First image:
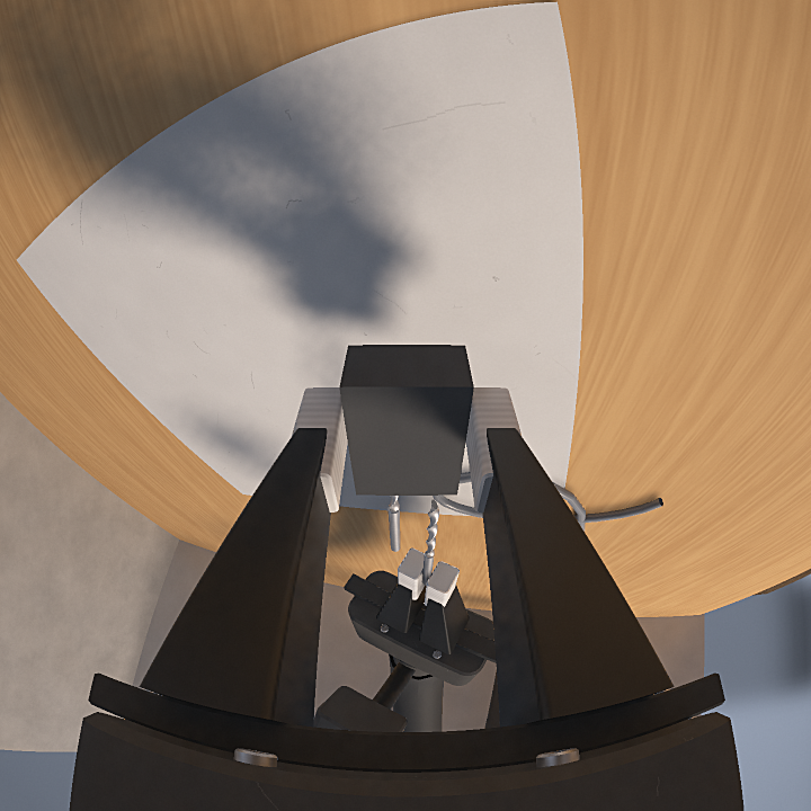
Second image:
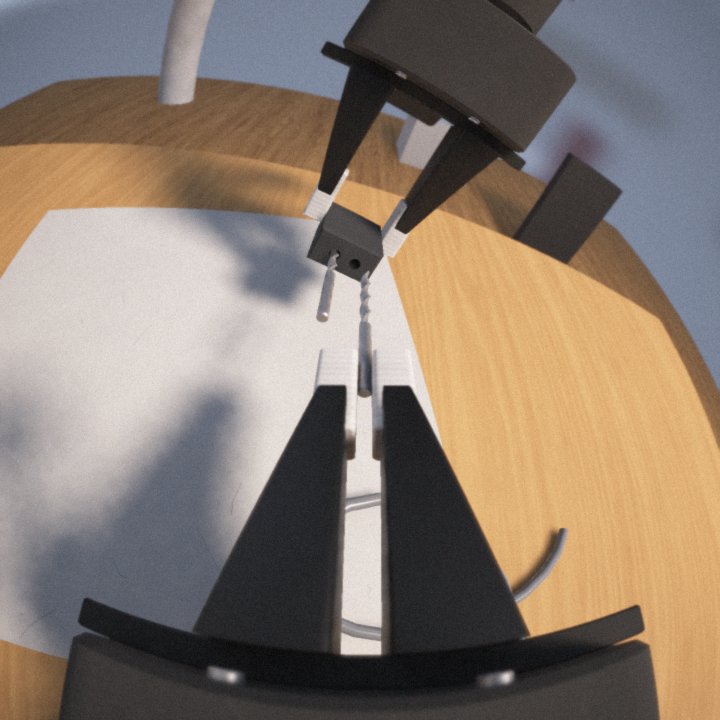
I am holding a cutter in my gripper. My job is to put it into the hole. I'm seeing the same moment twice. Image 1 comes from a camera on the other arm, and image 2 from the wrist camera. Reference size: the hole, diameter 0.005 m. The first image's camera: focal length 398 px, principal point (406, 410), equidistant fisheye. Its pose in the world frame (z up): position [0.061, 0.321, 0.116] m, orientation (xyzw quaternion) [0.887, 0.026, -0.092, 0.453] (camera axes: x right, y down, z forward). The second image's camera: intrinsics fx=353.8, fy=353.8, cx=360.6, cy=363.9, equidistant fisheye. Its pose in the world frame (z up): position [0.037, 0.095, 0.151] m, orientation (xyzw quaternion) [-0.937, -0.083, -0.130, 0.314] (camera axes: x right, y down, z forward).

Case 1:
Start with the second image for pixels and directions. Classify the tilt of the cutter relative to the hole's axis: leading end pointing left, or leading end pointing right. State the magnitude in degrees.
0°
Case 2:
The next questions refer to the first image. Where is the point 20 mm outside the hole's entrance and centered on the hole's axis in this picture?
(422, 509)
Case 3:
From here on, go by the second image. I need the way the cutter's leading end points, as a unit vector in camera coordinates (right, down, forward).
[0.01, -0.66, 0.75]
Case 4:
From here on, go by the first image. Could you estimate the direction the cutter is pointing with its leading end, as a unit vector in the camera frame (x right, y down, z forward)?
[0.00, -0.73, -0.68]
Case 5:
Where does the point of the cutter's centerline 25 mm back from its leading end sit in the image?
(430, 541)
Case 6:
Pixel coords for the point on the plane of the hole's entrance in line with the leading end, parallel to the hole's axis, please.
(436, 481)
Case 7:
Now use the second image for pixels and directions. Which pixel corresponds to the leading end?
(365, 274)
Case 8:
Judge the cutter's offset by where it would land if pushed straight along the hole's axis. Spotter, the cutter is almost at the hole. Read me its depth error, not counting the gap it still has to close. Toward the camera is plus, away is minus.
+1.3 mm
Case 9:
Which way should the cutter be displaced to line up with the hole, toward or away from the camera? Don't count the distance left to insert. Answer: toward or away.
away
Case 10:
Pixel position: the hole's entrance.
(354, 264)
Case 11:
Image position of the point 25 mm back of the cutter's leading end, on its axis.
(365, 308)
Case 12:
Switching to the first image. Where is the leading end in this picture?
(434, 504)
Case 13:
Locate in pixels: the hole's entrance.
(424, 473)
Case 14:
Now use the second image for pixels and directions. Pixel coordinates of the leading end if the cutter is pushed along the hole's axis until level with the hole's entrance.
(365, 261)
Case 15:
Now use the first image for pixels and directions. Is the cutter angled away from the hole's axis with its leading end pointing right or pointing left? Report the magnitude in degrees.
0°
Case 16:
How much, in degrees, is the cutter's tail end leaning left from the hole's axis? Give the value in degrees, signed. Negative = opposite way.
0
